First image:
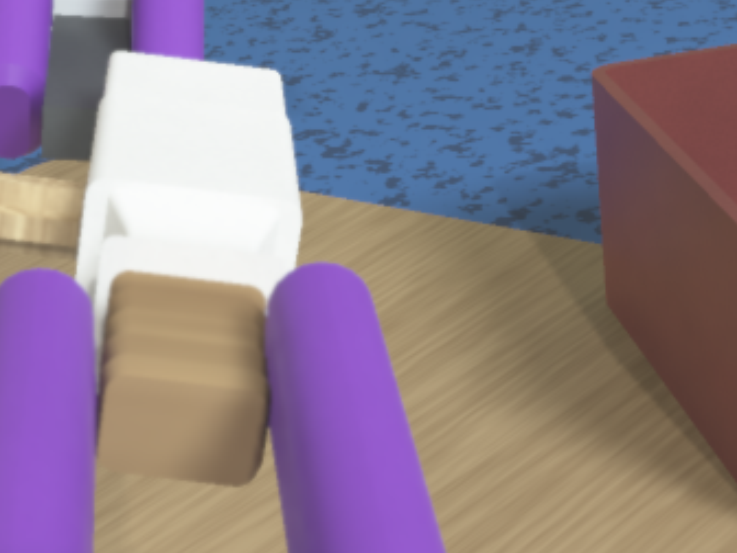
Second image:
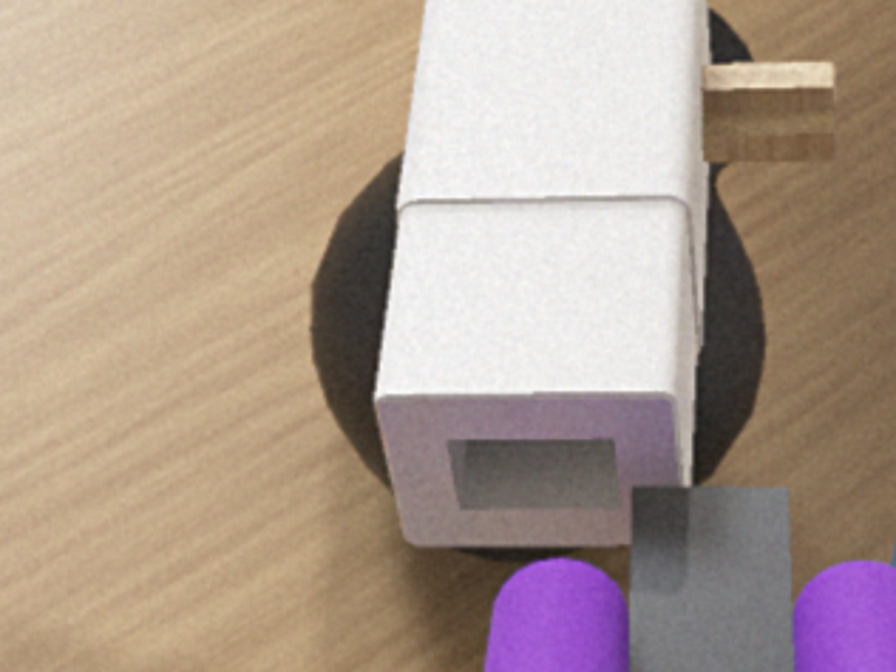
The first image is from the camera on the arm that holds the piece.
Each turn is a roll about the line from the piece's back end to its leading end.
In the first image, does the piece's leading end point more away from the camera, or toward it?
away
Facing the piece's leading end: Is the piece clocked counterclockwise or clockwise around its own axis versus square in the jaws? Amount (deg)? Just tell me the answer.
8.1 degrees counterclockwise
